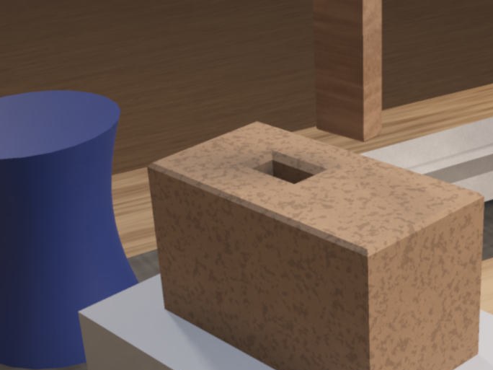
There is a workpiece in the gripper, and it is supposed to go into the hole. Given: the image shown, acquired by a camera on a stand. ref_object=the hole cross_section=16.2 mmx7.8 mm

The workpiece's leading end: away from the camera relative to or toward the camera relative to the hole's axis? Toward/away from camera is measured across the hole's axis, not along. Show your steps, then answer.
Leading end at [348, 132], hole at [282, 166]
Gap along the axis ≈ 7.0 mm
Pushed straight in, it lands at [349, 159]
Its miss has a component of 3.3 px away from the camera
Scale that way ≈ 1.62 px/mm
Offset = 3.3 / 1.62 = 2.0 mm
Answer: Away
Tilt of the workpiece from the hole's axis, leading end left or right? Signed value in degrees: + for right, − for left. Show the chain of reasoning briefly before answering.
Leading end at [348, 132]
20 mm back along its center line: [347, 50]
If it were straight, that would be at [346, 50]
The difference has a component of 1.1 px right
At about 4.4 px/mm, that's 1.1 / 4.4 = 0.2 mm
Its top leans asin(0.2 / 20) = 1° that way, so its leading end points left
Answer: -1
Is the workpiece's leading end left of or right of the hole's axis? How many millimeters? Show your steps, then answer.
Leading end at [348, 132], hole at [282, 166]
Gap along the axis ≈ 7.0 mm
Pushed straight in, it lands at [349, 159]
Its miss has a component of 66.7 px right
Scale that way ≈ 4.17 px/mm
Offset = 66.7 / 4.17 = 16.0 mm
Answer: Right, 16.0 mm
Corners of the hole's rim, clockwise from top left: [248, 163], [271, 153], [318, 169], [294, 180]
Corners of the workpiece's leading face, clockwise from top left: [318, 129], [334, 123], [379, 135], [363, 142]
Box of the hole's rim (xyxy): [248, 153, 318, 180]
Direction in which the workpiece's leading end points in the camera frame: [0.08, 0.88, 0.47]
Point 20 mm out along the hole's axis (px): [278, 87]
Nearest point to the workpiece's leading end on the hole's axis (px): [281, 139]
